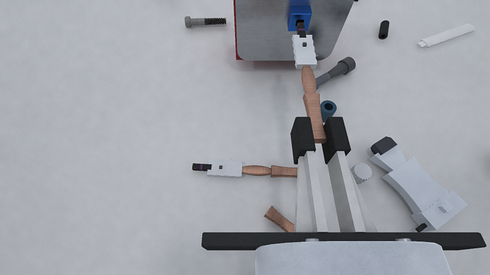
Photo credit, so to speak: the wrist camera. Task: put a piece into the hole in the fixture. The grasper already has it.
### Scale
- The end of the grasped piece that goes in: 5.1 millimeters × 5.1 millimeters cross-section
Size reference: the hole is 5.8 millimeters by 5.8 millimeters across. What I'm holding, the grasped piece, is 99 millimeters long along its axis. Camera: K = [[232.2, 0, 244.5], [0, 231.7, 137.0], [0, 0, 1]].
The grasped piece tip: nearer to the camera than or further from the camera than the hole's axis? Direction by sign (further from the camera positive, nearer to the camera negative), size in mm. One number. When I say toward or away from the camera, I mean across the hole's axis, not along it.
-2.1
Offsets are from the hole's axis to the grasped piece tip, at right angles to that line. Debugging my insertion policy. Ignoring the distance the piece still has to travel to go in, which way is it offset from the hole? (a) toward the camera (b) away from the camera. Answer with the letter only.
a
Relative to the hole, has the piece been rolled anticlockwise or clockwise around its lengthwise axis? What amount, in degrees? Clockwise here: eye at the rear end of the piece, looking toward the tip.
Unclear from this view: somewhere between 24° clockwise and 19° anticlockwise. A closer look or another angle would help.
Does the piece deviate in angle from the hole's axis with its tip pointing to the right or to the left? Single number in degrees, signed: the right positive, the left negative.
0
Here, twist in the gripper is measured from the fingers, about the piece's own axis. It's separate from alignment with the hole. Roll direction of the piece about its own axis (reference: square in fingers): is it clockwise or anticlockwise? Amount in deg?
Unclear from this view: probably between 21° clockwise and 21° anticlockwise. A closer look or another angle would help.
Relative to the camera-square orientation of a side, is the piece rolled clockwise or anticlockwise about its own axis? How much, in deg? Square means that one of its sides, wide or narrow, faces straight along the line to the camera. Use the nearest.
Can't tell exactly from this view: probably between 47° clockwise and 4° clockwise. I'd look again from closer, or from another side.
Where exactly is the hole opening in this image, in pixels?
(299, 23)
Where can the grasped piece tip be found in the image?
(300, 25)
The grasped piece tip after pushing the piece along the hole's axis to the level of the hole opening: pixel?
(299, 20)
